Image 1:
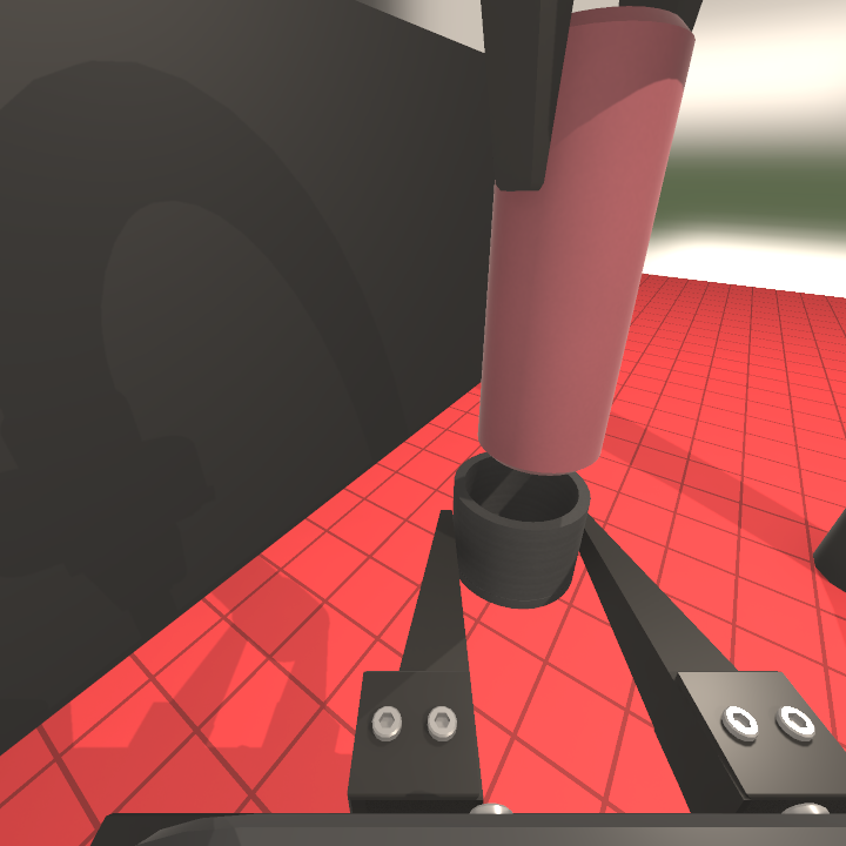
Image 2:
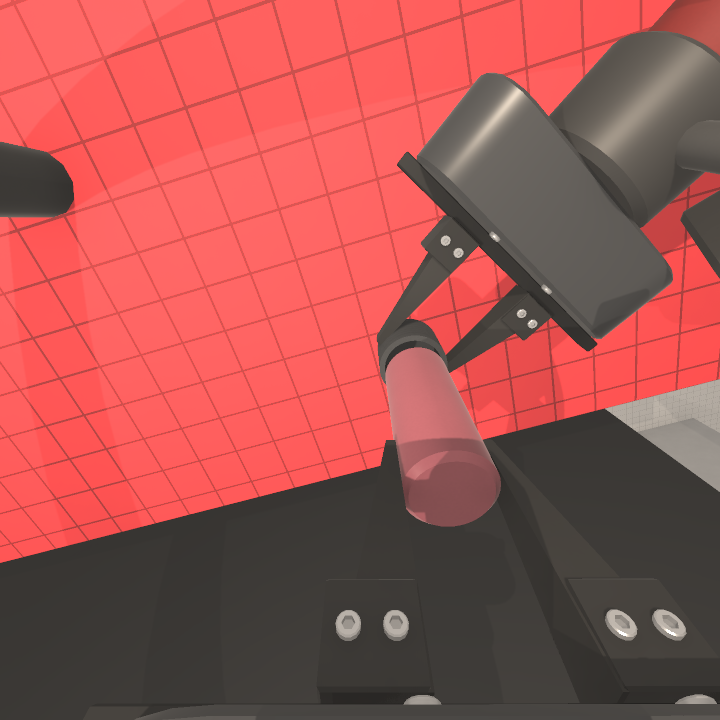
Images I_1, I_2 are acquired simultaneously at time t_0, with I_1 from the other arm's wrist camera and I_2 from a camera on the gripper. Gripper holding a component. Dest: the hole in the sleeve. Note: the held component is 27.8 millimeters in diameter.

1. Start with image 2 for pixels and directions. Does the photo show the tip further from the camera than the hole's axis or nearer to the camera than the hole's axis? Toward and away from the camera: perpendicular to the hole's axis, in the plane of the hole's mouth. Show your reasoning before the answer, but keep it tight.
Image 2: tip at (415, 373), hole at (413, 367)
Image 1: tip at (536, 446), hole at (520, 484)
Let g be the gap along the axis, d the offset away from image 2's camera, and s the offset to the right in image 2
s ≈ 0.0 mm
In image 2 it looks 3.1 mm out along the axis: 0.46 g + 0.89 d = 3.1
In image 1 it looks 9.3 mm out along the axis: 0.82 g + 0.16 d - 0.55 s = 9.3
Solving: g = 11.9 mm, d = -2.6 mm
So: Nearer

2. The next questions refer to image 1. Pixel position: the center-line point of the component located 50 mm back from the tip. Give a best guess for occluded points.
(570, 207)

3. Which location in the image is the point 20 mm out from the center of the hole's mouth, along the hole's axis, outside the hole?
(529, 413)

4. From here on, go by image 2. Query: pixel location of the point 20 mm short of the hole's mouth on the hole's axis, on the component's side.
(419, 386)

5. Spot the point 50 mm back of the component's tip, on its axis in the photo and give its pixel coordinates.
(435, 442)

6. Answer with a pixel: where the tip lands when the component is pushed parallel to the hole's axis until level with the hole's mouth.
(411, 362)

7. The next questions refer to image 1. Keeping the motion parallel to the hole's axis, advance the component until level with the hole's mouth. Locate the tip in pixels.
(530, 487)
